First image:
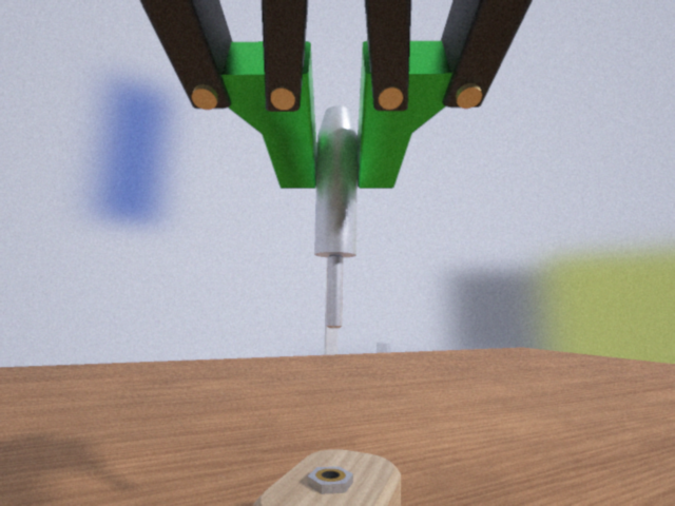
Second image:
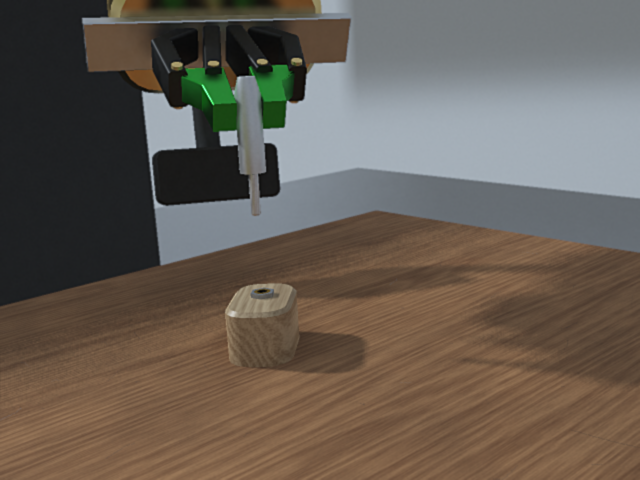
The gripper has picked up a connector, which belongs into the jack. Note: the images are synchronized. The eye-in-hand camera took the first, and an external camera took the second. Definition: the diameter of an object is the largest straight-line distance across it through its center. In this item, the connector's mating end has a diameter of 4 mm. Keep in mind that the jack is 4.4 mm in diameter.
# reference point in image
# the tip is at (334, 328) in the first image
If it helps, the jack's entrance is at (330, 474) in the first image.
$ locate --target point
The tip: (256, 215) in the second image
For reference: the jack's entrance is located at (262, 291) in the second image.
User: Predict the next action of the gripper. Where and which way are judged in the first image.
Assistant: It's lined up and straight, so guide it straight in.
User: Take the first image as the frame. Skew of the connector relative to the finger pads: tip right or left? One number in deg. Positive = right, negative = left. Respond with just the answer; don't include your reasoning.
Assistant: -1
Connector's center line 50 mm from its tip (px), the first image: (337, 135)
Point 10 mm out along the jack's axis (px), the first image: (331, 428)
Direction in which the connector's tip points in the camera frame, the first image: [-0.02, 0.99, -0.15]
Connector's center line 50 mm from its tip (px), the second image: (247, 92)
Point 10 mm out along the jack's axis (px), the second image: (260, 268)
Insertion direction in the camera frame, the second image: [0.05, 0.97, 0.24]
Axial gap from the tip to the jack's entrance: 33.2 mm
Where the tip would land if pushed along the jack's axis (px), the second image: (261, 291)
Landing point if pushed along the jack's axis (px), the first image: (331, 475)
